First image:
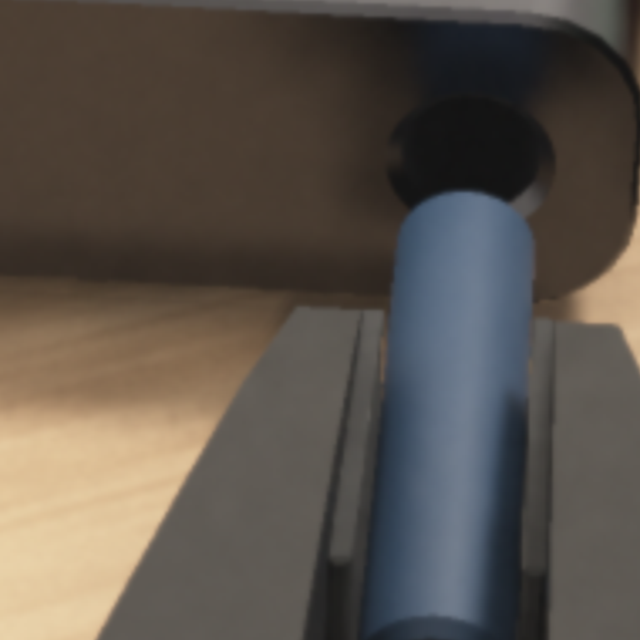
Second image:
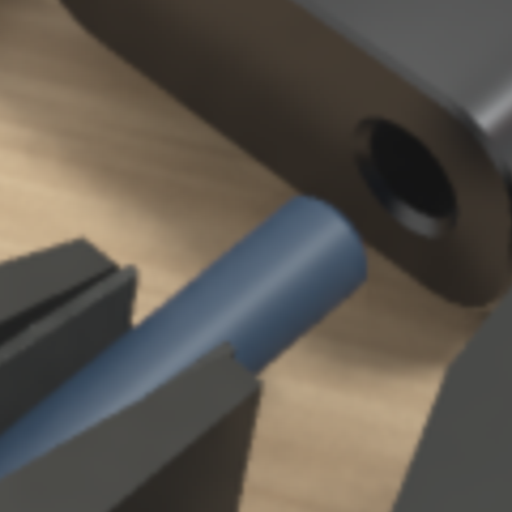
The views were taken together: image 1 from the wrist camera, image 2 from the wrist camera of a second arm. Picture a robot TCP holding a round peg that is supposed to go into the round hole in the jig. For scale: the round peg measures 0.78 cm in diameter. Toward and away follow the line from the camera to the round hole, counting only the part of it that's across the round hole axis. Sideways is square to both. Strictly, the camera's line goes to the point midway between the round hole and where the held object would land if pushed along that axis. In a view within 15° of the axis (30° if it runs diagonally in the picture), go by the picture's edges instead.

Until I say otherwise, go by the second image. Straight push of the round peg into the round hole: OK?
Yes. It's lined up and straight, so push it straight in.
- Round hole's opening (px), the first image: [470, 163]
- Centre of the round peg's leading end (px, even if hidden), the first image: [466, 239]
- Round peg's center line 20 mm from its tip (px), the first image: [449, 469]
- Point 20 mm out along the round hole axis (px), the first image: [454, 376]
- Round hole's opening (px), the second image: [404, 177]
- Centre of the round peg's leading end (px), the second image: [332, 237]
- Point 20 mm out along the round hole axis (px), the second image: [208, 339]
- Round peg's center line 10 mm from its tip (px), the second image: [233, 319]
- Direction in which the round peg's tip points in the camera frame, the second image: [0.70, -0.47, 0.54]
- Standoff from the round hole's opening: 7.6 mm
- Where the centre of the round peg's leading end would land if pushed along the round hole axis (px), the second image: [405, 177]
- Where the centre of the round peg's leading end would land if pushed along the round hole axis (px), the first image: [472, 162]
